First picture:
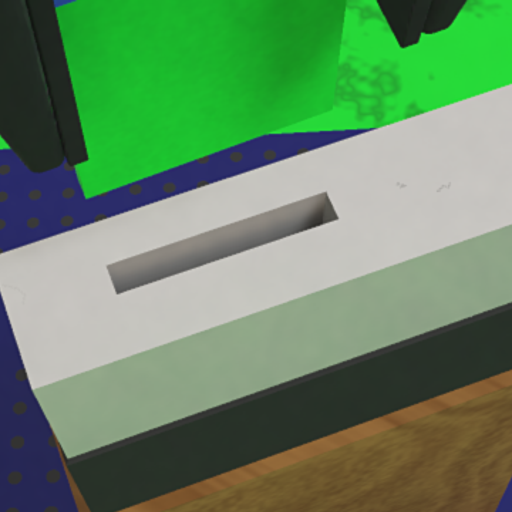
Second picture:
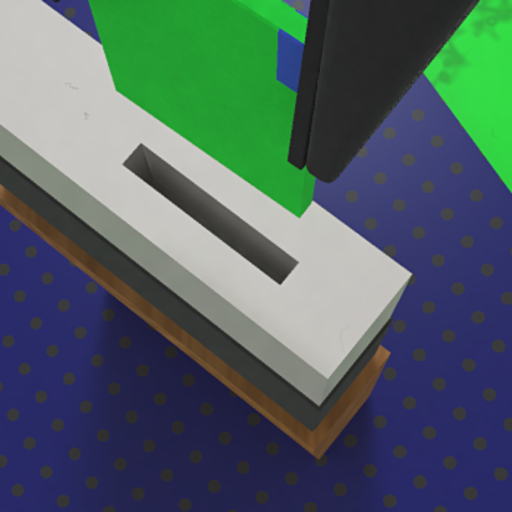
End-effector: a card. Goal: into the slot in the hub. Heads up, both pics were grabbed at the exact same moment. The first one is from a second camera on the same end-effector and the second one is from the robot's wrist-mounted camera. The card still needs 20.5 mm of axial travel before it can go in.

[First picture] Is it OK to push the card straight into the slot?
No. Shift the card 1 mm to the right and 1 mm away from the viewer. Then guide it straight in.

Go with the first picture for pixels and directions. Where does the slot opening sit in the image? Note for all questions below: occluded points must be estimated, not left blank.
[223, 242]

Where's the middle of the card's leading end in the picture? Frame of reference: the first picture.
[206, 145]

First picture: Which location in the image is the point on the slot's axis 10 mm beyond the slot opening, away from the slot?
[220, 193]

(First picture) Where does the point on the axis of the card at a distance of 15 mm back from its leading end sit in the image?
[200, 40]

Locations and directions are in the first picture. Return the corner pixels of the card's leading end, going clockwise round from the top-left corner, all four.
[78, 181], [322, 93], [332, 111], [86, 200]

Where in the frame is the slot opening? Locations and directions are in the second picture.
[209, 212]

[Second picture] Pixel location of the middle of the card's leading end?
[212, 146]

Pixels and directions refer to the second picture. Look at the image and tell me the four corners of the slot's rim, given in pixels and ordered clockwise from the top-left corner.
[140, 142], [299, 262], [280, 285], [121, 164]

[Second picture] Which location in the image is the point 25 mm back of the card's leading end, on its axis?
[196, 11]

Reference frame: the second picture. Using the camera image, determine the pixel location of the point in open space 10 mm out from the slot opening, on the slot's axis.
[203, 183]

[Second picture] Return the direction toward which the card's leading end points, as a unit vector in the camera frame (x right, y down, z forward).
[0.04, 0.24, 0.97]

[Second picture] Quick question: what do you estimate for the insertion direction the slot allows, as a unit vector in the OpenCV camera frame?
[0.06, 0.22, 0.97]

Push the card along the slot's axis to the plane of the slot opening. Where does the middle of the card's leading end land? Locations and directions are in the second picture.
[222, 213]

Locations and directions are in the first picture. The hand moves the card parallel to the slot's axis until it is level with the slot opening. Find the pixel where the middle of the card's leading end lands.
[214, 254]
